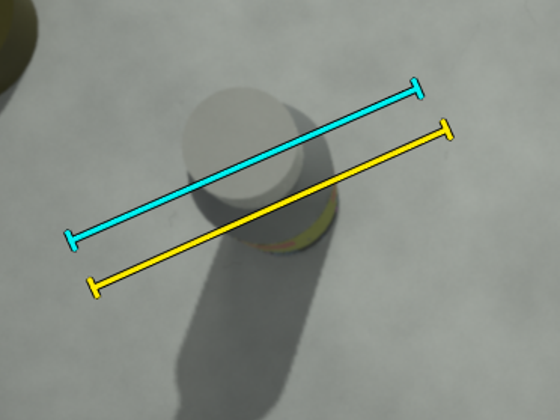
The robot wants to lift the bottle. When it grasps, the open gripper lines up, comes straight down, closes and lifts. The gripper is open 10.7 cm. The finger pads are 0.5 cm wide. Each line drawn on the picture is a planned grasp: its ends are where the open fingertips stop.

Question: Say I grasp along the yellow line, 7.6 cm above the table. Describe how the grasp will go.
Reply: It slips out of the fingers as they lift.
